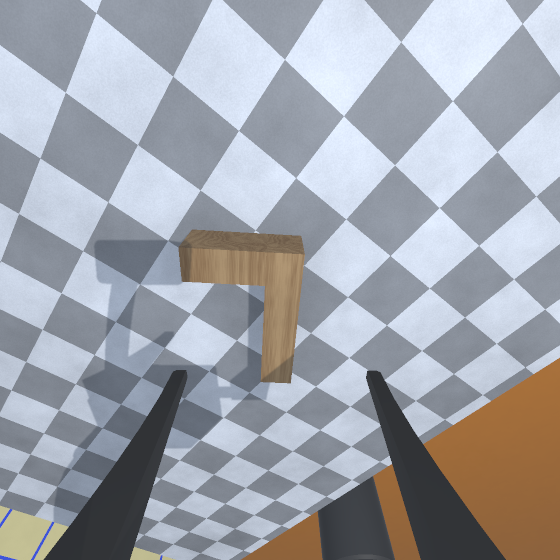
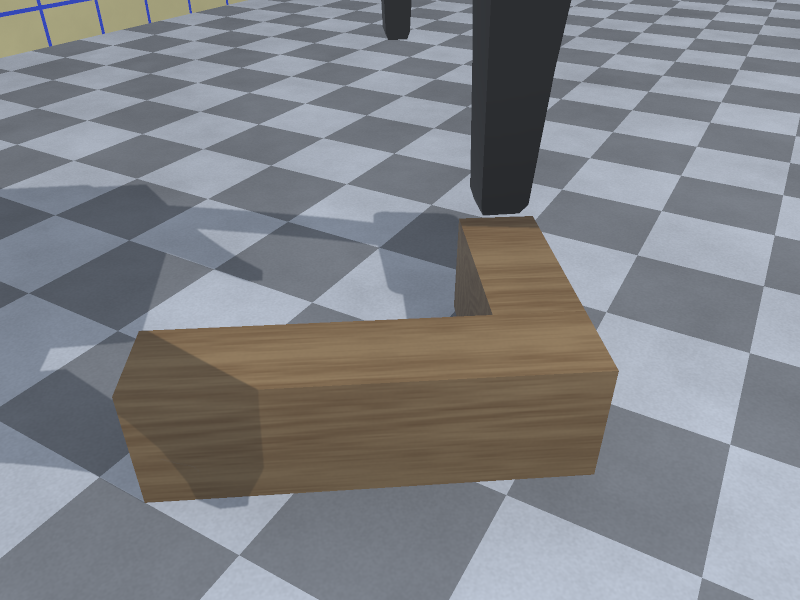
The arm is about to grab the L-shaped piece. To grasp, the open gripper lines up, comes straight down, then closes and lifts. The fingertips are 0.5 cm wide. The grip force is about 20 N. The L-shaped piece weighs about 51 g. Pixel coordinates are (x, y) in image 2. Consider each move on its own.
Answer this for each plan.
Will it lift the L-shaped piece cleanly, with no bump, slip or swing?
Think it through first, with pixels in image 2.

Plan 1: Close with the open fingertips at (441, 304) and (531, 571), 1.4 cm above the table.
Way in: clear.
The fingers overlap it by 1.6 cm from their tips.
Width at the pads: 2.0 cm
Once gripped, the pads press on it head-on.
Weight: about 51 g
Center of mass: (422, 368), 1.5 cm horizontally from the middle of where it's gripped
The pads can hold that.
Answer: Yes

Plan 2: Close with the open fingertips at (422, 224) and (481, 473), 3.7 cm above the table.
Way in: clear.
Between the pads: nothing. They close 0.8 cm short of it.
Answer: No
